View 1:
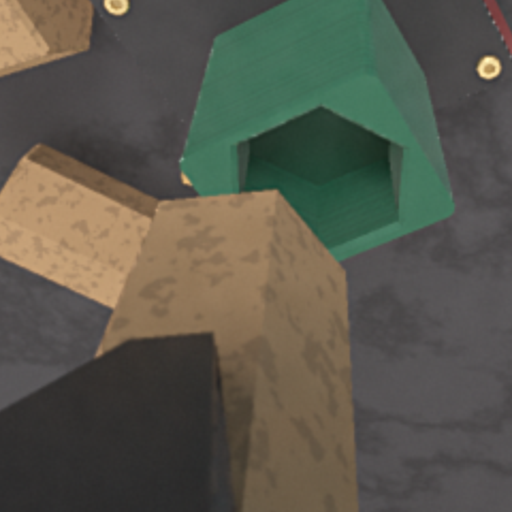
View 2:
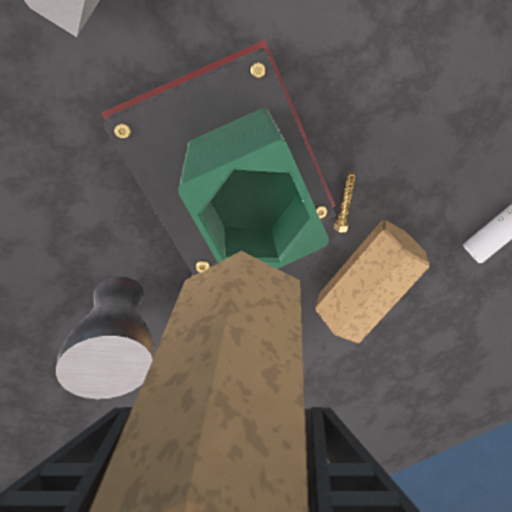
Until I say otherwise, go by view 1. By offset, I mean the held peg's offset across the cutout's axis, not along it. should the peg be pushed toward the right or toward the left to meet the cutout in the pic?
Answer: toward the right

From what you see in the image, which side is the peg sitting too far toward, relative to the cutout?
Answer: The left

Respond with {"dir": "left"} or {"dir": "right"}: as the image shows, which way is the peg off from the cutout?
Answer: {"dir": "left"}

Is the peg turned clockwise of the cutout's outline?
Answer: Yes.

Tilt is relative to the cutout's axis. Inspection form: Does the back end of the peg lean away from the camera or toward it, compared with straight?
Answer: The back end leans 10° toward the camera.

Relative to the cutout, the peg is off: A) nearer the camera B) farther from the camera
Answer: A

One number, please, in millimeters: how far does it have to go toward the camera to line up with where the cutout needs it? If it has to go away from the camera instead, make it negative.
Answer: -3.6 mm

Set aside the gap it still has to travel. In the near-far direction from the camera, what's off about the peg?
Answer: It's too near the camera.
